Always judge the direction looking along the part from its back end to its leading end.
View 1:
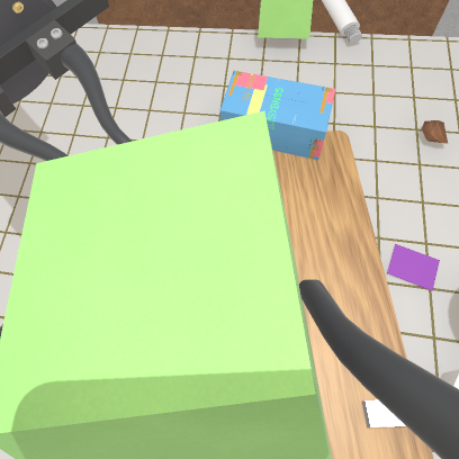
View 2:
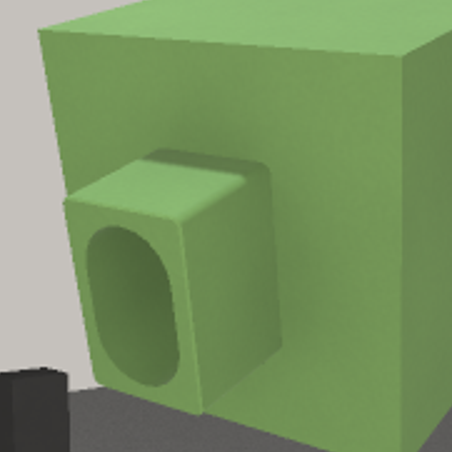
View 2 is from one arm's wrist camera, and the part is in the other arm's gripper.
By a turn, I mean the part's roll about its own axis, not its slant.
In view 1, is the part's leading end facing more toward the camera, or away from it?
away
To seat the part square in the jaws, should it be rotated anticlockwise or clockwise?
clockwise
